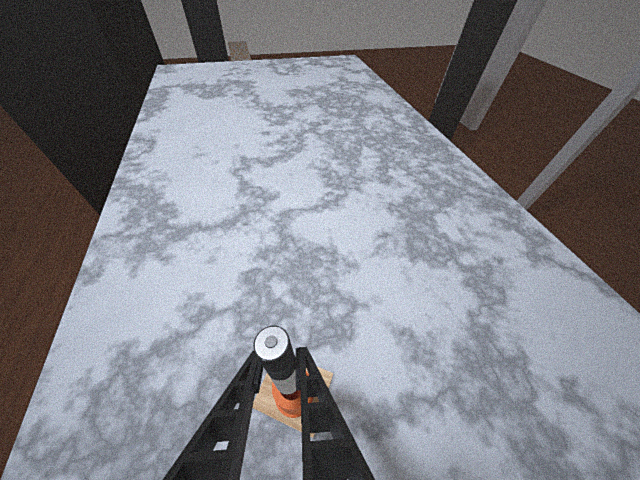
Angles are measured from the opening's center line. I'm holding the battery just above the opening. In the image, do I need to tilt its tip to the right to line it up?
No
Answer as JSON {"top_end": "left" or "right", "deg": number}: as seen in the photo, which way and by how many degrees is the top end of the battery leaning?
{"top_end": "left", "deg": 5}
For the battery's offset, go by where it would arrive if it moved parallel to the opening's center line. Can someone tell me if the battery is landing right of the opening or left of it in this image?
It's landing left of it.
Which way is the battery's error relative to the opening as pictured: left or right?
Left
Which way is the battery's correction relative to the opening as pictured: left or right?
Right
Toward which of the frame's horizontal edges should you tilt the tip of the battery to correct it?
Toward the top edge
